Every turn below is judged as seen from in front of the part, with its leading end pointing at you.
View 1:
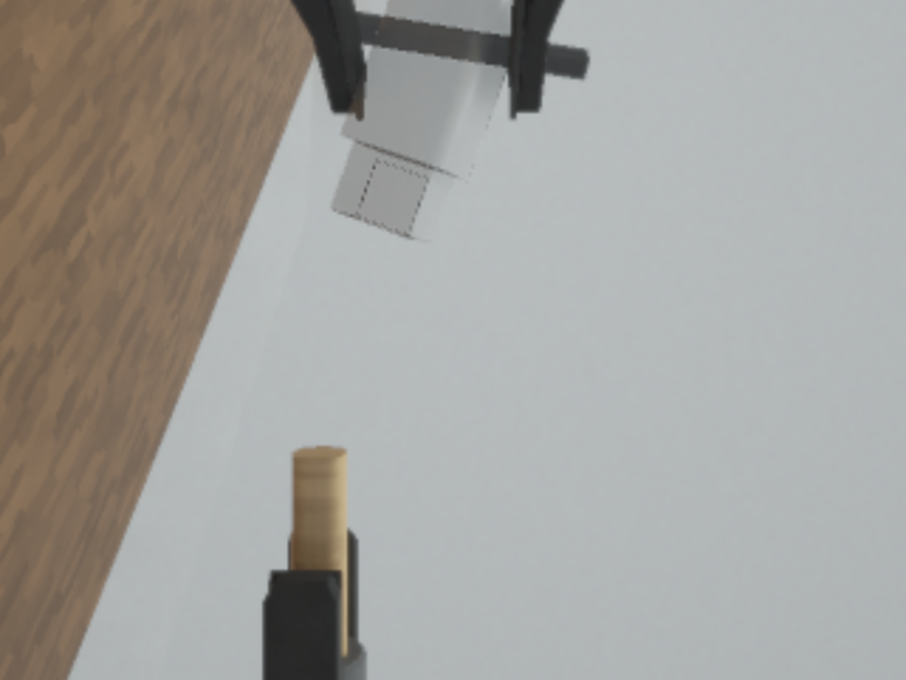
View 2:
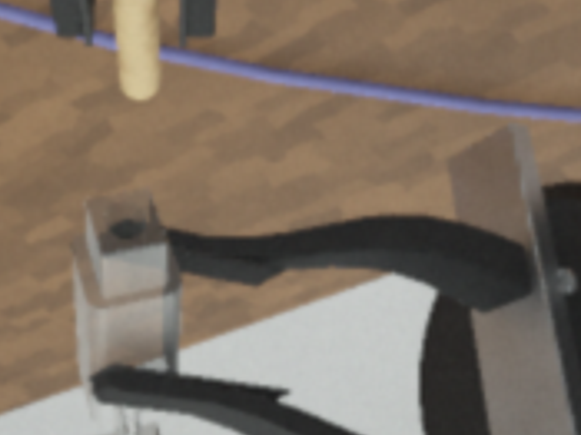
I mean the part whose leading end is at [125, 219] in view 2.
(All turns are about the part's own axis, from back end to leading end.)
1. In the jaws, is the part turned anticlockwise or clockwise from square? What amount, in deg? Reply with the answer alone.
16° anticlockwise
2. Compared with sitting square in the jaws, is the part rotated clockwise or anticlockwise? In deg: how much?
16° anticlockwise
